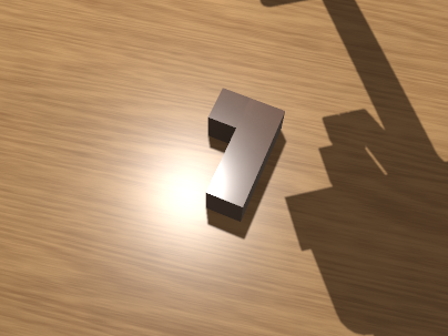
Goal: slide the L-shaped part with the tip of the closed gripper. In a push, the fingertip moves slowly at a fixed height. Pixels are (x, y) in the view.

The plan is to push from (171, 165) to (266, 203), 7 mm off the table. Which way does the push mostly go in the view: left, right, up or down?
right

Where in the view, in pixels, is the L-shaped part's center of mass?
(241, 150)

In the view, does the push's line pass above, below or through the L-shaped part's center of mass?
Below it

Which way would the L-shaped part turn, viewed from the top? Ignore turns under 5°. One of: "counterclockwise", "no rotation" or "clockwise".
counterclockwise
